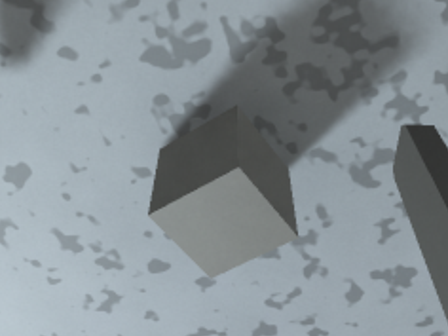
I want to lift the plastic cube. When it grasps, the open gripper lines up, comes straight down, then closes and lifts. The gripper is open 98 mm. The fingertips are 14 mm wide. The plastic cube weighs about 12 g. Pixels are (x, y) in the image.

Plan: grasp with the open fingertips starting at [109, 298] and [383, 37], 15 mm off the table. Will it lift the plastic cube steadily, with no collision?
Yes.
